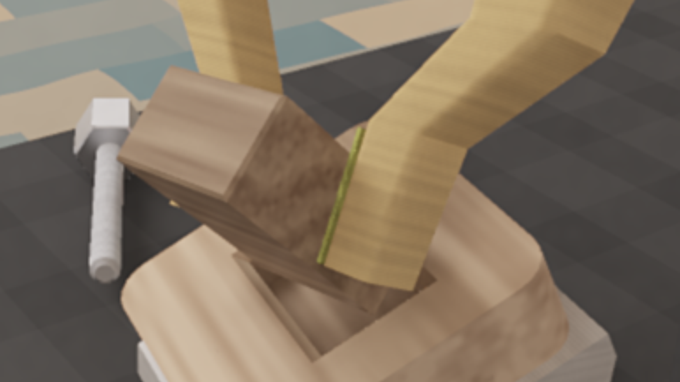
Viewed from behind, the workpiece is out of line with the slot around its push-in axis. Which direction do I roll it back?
Clockwise
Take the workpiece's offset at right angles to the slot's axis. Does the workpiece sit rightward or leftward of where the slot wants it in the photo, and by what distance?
Rightward, 3.6 mm
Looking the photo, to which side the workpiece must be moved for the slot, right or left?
Left
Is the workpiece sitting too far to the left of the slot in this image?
No
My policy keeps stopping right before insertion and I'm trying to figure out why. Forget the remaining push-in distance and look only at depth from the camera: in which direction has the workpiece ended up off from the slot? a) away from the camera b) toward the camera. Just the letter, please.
b
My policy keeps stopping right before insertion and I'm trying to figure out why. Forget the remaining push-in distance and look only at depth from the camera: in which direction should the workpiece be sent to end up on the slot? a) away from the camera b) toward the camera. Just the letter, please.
a
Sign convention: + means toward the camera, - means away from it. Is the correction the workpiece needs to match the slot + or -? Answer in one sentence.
The correction is -.
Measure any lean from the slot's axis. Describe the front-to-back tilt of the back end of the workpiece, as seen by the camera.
Leaning toward the camera
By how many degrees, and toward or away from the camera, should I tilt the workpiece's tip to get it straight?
8 degrees, toward the camera.
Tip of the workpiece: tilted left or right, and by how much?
Right by 16°
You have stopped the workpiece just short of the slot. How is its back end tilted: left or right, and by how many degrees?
Left, 16°
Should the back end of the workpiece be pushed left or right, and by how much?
Right, 16°
